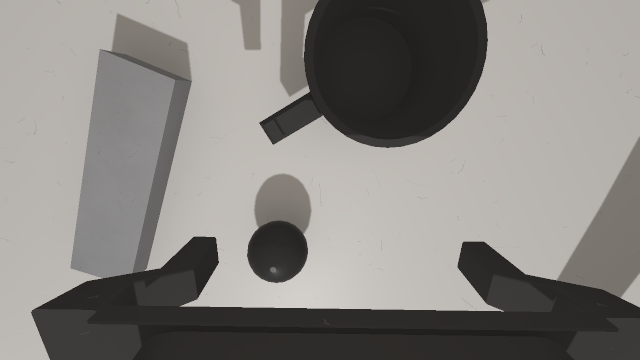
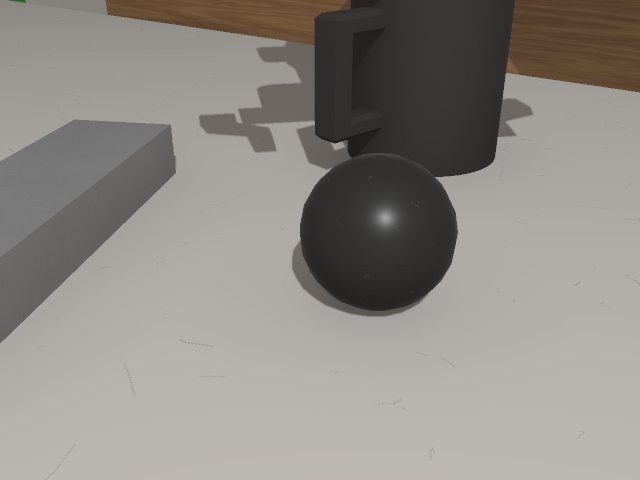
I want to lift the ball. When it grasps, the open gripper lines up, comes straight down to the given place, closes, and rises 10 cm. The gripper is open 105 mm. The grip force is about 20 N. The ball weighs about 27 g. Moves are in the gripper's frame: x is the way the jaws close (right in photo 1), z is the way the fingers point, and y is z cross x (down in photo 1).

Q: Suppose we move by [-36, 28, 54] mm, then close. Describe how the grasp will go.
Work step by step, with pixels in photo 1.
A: Open fingertips: [197, 239] and [356, 242]
Their height above the table: 38 mm
Way in: clear.
The fingers overlap it by 3 mm from their tips.
They meet a corner or a slope.
That's too steep for friction to hold.
Answer: It slips out as the fingers close.

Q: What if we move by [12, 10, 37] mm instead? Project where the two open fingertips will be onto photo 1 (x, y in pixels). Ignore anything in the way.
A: [263, 228] and [445, 232]

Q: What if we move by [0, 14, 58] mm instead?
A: [251, 218] and [411, 221]

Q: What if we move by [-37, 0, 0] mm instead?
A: [130, 249] and [374, 253]

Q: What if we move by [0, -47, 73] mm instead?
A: [251, 122] and [416, 125]

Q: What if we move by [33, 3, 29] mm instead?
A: [298, 225] and [491, 229]

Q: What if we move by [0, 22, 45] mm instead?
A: [247, 239] and [416, 242]

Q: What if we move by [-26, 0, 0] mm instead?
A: [157, 249] and [400, 254]

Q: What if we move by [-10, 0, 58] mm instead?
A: [235, 198] and [399, 202]
